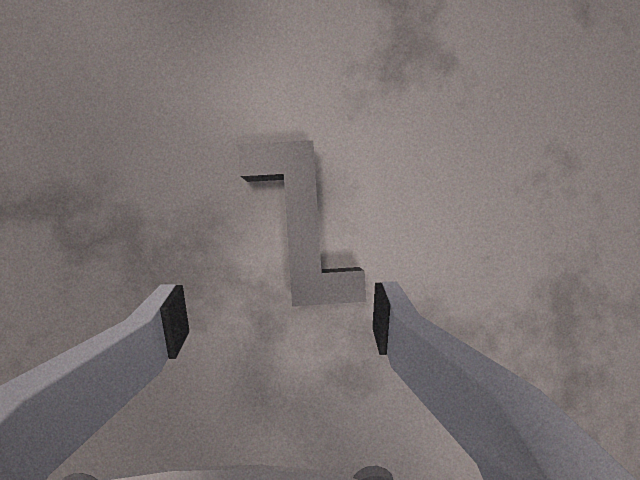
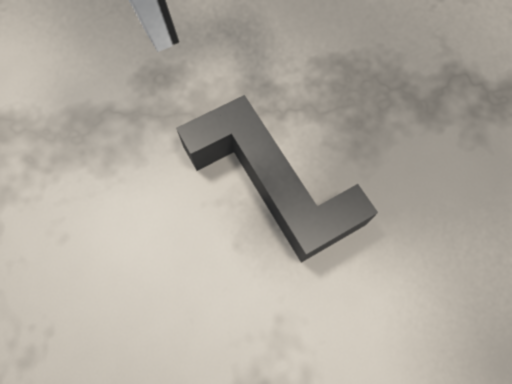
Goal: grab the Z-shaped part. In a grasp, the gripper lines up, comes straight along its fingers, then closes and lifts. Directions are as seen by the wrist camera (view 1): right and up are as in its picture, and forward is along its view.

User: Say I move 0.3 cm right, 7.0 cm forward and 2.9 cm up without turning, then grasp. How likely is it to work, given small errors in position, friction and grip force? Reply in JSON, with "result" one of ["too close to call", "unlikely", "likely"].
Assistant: {"result": "too close to call"}
